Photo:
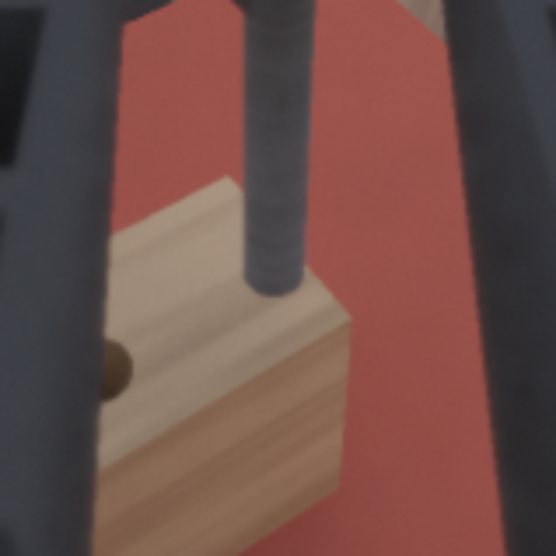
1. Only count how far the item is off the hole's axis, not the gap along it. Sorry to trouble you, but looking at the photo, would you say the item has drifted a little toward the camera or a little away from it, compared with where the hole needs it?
away
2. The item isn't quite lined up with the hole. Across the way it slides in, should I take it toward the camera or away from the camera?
toward
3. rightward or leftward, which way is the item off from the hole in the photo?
rightward
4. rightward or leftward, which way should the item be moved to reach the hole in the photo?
leftward
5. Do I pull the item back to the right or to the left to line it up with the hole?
left
